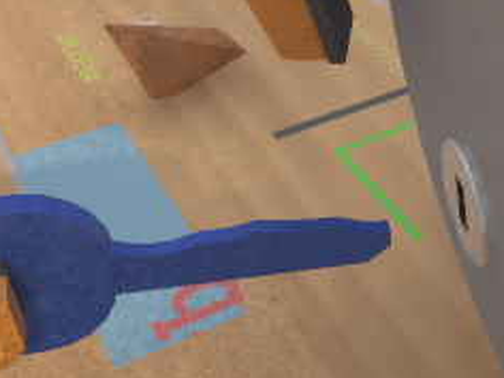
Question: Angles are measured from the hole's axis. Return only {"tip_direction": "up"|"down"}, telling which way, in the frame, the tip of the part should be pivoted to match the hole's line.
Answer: {"tip_direction": "up"}

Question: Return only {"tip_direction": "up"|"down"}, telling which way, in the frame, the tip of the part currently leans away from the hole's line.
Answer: {"tip_direction": "down"}

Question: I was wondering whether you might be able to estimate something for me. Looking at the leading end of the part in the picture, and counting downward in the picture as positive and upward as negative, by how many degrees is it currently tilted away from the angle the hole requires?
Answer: +9°

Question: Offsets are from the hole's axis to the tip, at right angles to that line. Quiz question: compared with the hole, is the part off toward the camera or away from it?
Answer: Away from it

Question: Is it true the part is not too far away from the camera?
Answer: No

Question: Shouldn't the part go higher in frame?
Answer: Yes
